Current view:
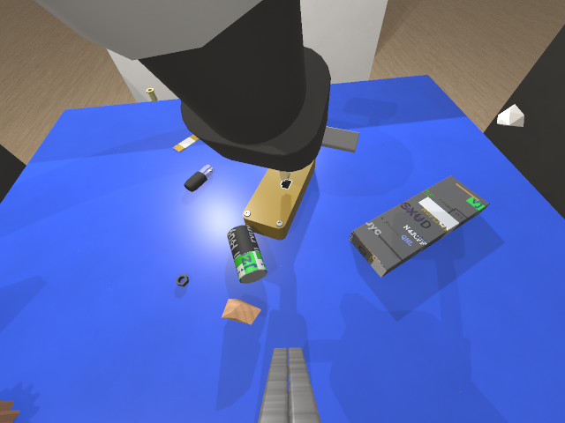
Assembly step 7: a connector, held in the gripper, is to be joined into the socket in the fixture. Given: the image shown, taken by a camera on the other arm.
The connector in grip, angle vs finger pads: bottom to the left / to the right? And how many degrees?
Can't tell exactly from this view: somewhere between 5° left and 27° right. I'd look again from closer, or from another side.
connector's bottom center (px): x=286, y=177
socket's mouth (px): x=286, y=184
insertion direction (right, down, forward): [0.03, 0.57, 0.82]
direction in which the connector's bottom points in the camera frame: [0.11, 0.63, 0.77]
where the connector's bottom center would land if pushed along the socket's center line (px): x=286, y=184
